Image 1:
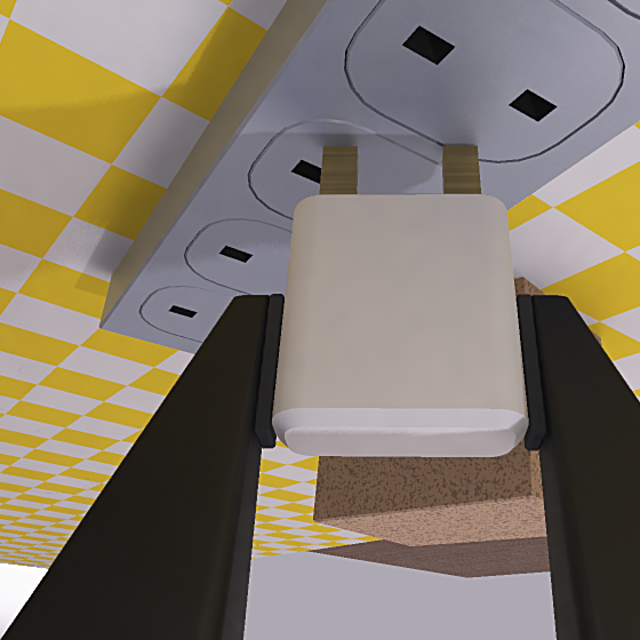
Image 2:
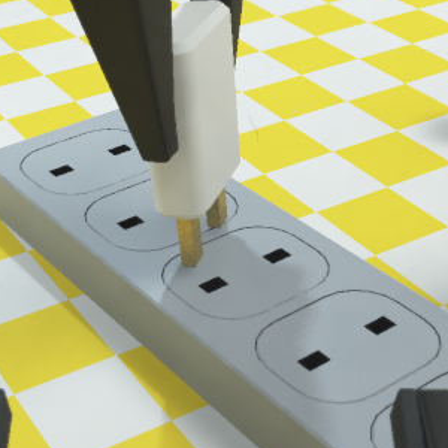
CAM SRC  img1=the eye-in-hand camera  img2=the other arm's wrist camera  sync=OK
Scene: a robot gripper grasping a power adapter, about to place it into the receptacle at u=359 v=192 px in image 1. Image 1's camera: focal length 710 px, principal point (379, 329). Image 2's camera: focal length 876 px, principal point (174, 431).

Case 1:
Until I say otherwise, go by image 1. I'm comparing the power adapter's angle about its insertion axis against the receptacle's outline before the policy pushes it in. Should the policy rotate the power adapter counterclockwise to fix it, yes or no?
No.
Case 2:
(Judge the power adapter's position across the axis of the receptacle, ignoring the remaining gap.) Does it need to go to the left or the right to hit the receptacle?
left
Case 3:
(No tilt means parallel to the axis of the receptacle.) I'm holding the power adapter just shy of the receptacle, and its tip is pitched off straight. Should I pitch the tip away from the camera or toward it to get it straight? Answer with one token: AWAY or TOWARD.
TOWARD
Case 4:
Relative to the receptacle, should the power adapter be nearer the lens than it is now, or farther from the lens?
Farther
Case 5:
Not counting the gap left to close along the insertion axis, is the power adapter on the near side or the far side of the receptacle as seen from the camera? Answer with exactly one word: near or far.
near
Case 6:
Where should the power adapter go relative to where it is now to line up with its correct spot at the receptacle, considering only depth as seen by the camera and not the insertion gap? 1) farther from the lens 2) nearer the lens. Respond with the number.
1
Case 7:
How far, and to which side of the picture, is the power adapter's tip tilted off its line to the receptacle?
2° to the left
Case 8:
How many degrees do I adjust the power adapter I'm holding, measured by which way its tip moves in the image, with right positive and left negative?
2°
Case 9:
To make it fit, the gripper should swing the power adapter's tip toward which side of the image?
Right
